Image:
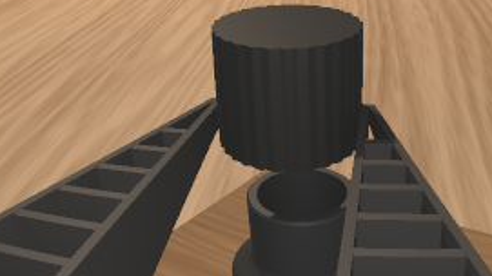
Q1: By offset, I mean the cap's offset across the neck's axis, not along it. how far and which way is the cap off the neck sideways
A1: 2.2 mm left
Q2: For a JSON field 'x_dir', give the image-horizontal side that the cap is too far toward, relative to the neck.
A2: left
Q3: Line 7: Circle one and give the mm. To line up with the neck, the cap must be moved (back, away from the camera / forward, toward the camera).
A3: Back, away from the camera, 5.1 mm
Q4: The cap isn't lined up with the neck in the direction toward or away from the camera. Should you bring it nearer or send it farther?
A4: Farther
